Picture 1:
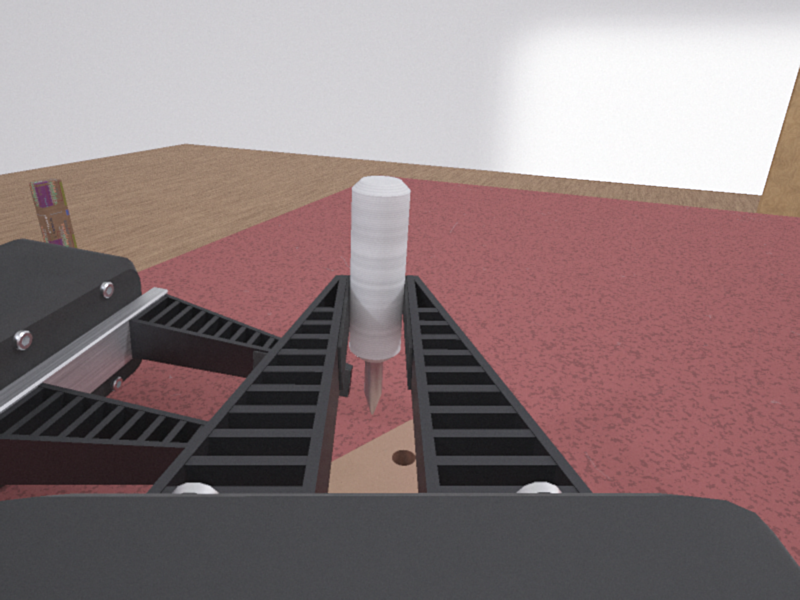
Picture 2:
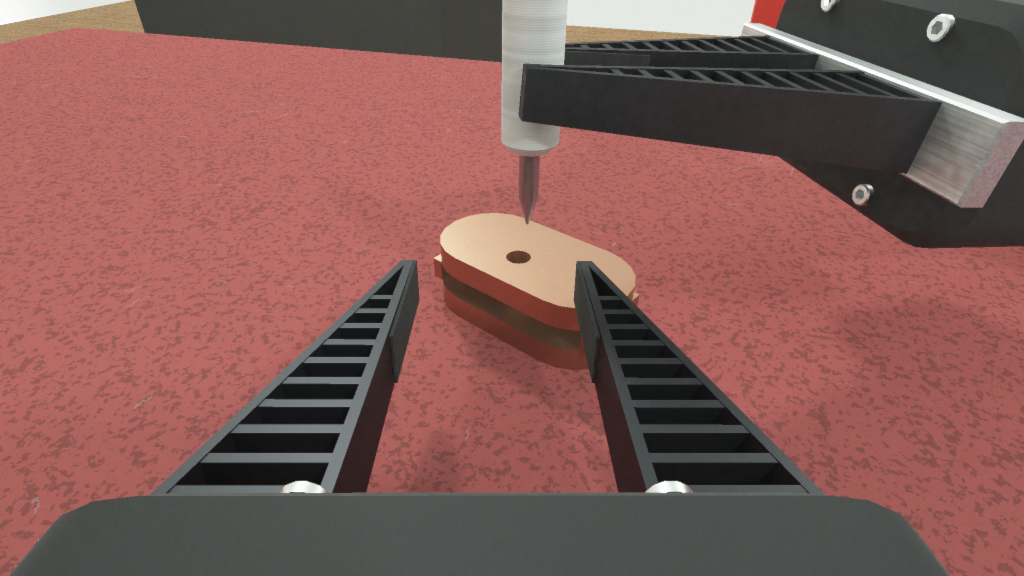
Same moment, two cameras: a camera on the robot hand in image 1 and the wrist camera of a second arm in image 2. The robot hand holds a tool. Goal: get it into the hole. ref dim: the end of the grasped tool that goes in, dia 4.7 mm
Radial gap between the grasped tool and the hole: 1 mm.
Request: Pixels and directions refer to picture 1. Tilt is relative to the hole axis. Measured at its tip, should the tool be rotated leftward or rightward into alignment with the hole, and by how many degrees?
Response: Rightward, 2°

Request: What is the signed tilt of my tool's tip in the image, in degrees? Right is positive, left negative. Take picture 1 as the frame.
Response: -2°

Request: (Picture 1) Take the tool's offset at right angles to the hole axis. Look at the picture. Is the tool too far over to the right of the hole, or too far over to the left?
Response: left

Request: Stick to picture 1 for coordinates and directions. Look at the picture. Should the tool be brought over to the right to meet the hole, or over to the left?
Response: right

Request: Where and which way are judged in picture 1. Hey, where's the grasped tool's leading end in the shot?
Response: (372, 413)

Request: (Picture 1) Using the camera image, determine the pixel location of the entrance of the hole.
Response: (403, 457)

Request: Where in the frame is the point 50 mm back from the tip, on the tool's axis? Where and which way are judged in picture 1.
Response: (379, 231)

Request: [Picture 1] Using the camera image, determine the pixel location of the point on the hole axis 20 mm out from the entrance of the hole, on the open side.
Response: (405, 396)

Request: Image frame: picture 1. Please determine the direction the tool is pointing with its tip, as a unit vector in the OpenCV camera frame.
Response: [-0.05, 0.91, 0.41]

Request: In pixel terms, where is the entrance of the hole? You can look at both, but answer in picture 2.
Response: (518, 257)

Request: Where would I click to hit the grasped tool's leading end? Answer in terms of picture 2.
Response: (527, 223)

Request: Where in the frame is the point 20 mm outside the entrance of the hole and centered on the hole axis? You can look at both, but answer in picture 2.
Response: (520, 188)

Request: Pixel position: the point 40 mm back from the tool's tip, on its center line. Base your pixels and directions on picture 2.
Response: (533, 45)

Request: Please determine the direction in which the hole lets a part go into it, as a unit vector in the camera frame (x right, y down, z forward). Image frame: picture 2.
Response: [-0.02, 0.82, 0.57]

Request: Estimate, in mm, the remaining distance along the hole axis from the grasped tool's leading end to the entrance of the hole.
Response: 14.7 mm

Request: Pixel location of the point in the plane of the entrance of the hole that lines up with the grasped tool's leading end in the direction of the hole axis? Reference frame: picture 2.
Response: (525, 274)

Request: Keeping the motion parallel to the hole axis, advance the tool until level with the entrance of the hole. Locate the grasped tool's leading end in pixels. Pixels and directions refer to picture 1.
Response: (372, 458)
